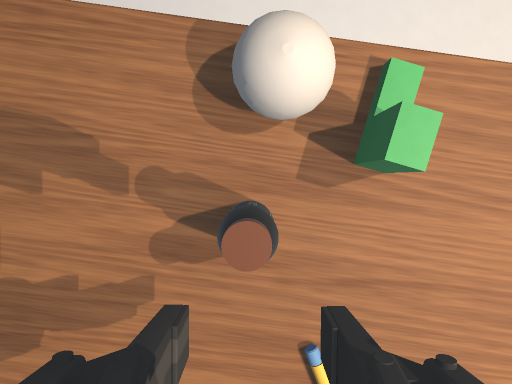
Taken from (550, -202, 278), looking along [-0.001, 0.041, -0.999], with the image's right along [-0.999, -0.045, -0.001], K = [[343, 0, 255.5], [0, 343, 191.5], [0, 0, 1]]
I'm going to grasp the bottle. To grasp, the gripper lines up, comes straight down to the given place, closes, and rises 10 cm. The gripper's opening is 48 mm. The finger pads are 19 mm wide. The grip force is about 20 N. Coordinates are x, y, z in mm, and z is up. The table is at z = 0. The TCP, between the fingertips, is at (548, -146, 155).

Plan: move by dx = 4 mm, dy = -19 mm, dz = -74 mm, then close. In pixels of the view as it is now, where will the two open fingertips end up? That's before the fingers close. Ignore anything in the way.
(209, 240) and (292, 241)

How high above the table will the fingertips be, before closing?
81 mm

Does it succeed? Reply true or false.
true

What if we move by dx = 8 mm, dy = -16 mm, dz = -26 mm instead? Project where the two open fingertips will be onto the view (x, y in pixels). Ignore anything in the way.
(182, 267) and (292, 268)

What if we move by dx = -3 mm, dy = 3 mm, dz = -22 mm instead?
(206, 316) and (318, 317)
